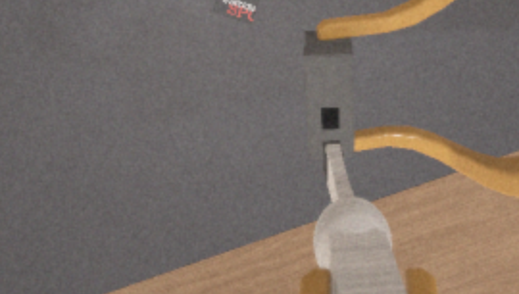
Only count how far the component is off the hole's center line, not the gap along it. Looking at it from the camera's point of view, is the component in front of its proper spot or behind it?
front

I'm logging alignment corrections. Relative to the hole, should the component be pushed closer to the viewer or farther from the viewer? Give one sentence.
It should be pushed farther from the viewer.

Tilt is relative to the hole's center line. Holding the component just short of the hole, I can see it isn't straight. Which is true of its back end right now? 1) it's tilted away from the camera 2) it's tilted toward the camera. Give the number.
2

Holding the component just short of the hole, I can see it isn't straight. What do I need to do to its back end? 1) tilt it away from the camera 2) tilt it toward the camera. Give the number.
1

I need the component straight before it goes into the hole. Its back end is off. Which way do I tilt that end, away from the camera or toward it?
Away from the camera.

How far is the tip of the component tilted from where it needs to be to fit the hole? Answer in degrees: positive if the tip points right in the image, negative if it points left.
-5°

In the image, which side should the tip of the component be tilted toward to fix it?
Right
